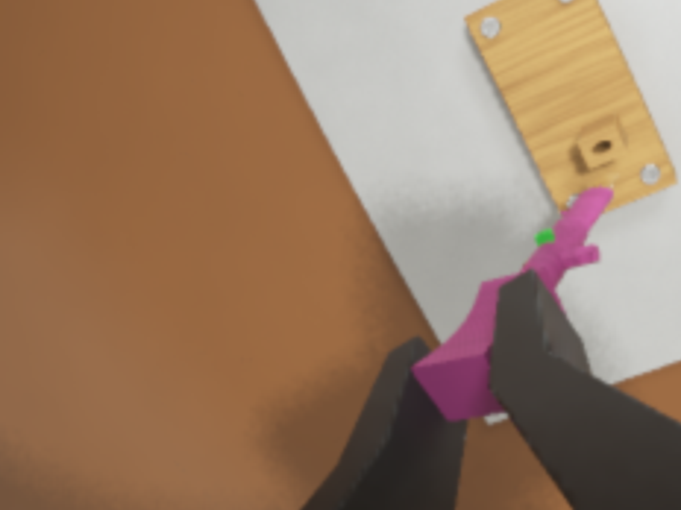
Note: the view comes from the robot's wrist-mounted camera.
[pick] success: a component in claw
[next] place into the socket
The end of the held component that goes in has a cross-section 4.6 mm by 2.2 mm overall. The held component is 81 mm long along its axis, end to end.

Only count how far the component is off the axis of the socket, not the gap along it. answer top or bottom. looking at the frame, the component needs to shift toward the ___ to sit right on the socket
top
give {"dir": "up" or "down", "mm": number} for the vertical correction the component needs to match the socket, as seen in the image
{"dir": "up", "mm": 3}
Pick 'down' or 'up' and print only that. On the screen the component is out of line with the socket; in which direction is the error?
down
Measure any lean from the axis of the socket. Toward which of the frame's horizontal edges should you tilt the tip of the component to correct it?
Toward the bottom edge
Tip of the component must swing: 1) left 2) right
1
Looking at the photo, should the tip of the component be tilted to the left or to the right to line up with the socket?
To the left.
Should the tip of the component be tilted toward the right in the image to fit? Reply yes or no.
no
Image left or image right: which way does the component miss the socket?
Image right
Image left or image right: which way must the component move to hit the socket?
Image left
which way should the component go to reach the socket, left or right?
left
